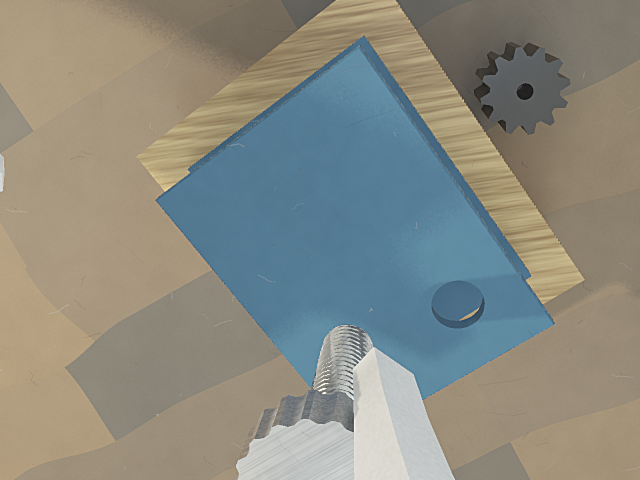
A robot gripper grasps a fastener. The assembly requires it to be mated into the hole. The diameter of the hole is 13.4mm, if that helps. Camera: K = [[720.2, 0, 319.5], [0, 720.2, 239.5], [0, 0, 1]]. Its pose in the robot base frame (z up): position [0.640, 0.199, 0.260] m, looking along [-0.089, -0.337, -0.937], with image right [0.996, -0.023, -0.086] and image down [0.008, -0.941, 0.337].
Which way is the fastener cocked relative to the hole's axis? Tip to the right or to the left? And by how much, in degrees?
2° right
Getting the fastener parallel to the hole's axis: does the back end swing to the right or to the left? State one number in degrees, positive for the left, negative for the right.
-2
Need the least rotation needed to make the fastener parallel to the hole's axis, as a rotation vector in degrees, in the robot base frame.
[2, 2, 0]
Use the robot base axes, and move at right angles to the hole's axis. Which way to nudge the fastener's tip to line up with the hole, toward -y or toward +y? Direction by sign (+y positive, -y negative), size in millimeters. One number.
+2.4
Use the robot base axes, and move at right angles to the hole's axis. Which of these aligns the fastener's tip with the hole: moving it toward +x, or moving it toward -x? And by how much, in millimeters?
27.0 mm +x
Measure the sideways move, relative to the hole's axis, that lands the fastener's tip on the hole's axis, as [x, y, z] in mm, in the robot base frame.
[27.0, 2.4, 0.0]
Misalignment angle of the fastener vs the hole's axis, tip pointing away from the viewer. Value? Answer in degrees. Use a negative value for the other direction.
+2
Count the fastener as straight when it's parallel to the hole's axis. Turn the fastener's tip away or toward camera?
toward
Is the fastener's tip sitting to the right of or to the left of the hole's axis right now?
Left
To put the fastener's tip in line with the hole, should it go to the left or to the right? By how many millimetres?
27.1 mm right
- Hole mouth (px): (457, 304)
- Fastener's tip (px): (348, 346)
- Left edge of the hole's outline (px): (431, 306)
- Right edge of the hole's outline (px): (484, 303)
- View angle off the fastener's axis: 27°
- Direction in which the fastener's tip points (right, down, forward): [0.12, -0.31, 0.94]
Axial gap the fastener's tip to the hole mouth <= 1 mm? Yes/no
No
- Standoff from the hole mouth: 18.9 mm
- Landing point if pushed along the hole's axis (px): (351, 311)
